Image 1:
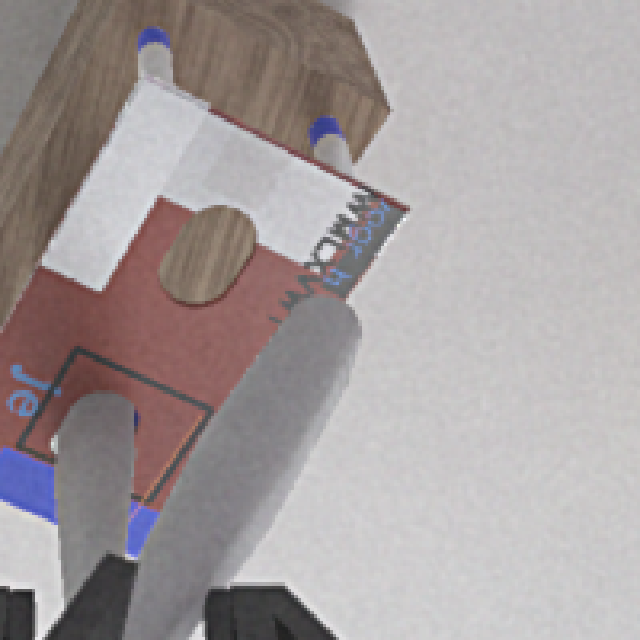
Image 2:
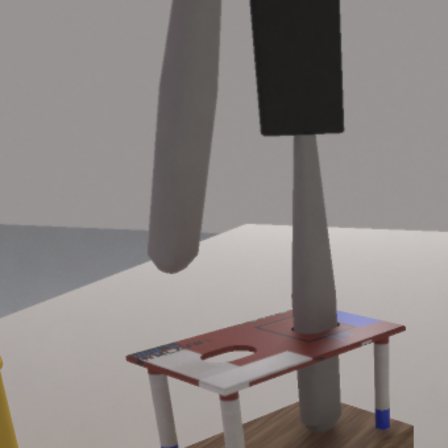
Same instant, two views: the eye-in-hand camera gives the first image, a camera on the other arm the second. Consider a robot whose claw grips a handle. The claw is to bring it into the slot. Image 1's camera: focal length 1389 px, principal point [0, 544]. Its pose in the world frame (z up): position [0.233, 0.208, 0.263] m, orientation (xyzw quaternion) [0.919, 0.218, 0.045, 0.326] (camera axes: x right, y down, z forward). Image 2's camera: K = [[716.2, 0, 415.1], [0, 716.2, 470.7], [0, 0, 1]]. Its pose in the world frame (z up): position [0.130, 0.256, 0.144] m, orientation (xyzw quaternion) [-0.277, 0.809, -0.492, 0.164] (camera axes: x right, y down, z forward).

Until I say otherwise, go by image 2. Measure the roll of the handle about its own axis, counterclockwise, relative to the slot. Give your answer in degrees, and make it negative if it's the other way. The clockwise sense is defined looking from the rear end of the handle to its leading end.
19.1
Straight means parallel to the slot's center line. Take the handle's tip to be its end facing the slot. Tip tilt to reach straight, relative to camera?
17.8° toward the camera.
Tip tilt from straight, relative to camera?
17.8° away from the camera.
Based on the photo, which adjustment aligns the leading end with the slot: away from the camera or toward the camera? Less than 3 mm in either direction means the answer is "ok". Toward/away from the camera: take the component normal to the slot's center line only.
Toward
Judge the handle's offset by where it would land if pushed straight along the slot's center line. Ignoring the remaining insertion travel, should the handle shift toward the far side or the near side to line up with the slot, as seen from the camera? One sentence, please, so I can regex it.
It should shift toward the near side.
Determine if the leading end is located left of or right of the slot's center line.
Left
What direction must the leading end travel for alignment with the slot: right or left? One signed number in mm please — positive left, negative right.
-12.0
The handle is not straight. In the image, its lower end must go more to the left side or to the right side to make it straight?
right
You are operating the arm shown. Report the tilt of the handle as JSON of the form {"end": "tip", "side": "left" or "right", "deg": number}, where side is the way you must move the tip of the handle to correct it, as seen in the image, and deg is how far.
{"end": "tip", "side": "right", "deg": 12.5}
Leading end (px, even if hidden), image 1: [323, 342]
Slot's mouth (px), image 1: [207, 258]
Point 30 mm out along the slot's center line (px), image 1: [221, 366]
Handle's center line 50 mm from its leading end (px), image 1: [223, 502]
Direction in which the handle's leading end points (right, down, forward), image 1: [0.39, -0.44, 0.81]
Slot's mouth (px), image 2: [229, 353]
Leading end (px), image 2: [172, 266]
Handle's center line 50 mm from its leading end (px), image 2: [191, 67]
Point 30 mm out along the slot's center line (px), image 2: [216, 243]
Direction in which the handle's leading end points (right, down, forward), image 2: [-0.30, 0.72, 0.63]
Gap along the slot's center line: 23.6 mm
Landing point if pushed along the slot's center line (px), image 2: [184, 350]
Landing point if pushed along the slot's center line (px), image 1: [303, 259]
